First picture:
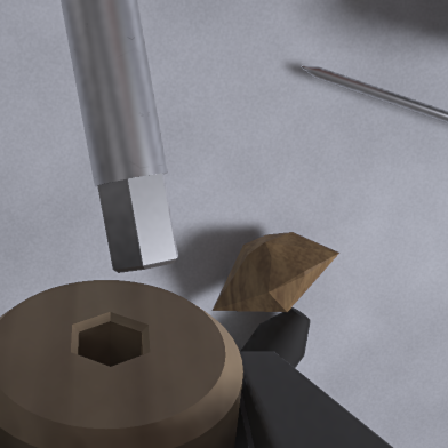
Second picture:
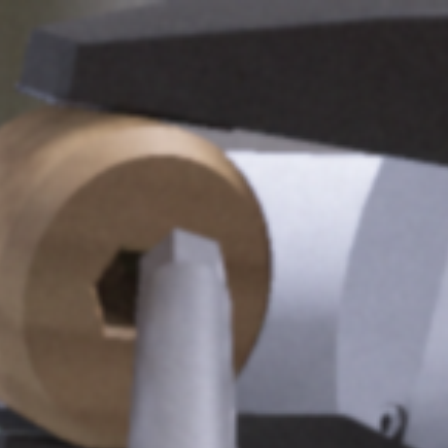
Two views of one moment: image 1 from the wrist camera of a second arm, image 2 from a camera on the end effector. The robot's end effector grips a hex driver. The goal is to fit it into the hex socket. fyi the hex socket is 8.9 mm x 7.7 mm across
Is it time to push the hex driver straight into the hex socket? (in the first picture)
Not yet. Swing the hex driver's rear end 11° right and 29° toward the camera, pivoting on its tip. Twist it 4° counterclockwise, as seen from its rear end. Move the hex driver 4.1 mm left and 1.3 mm toward the camera. Then guide it straight in.
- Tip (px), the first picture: (146, 267)
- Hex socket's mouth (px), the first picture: (110, 338)
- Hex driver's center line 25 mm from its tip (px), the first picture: (107, 46)
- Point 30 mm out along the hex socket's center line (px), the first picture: (111, 96)
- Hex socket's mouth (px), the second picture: (136, 291)
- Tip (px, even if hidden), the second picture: (183, 269)
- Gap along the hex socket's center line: 9.3 mm
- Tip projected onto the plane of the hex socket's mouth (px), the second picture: (134, 248)
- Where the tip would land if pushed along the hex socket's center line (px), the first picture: (144, 332)
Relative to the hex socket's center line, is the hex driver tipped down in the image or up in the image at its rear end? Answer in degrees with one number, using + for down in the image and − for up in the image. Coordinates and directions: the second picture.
+17
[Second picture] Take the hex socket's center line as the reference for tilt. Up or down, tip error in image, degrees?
Up 17°
